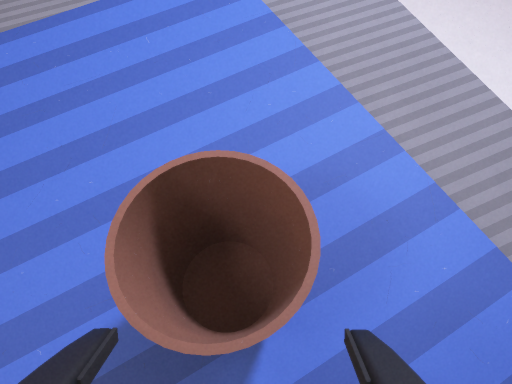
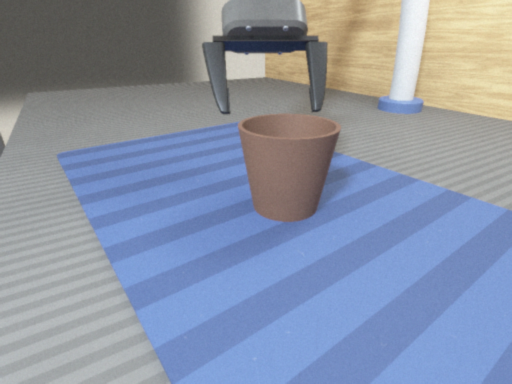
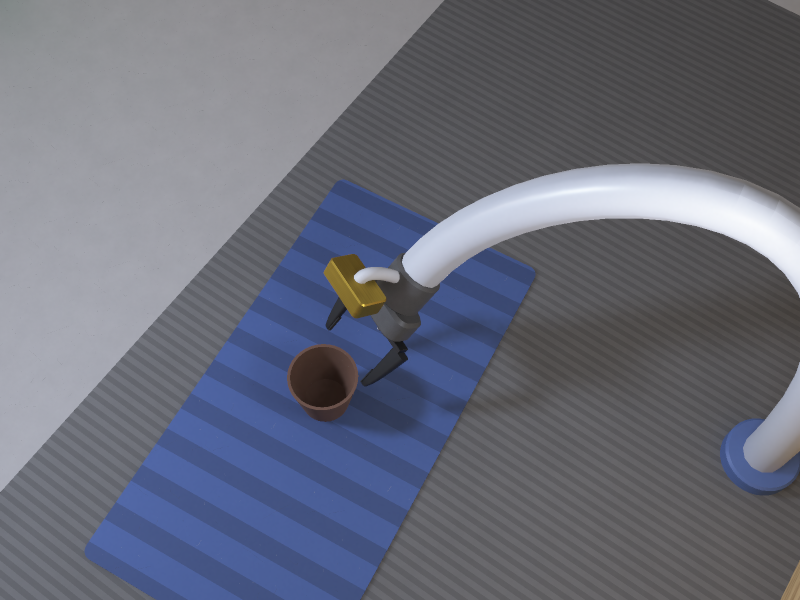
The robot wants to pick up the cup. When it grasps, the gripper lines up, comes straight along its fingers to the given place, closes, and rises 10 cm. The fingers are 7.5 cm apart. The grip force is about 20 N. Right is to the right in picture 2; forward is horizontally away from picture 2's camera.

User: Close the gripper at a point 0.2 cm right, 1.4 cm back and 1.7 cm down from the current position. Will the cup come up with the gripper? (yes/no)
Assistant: no
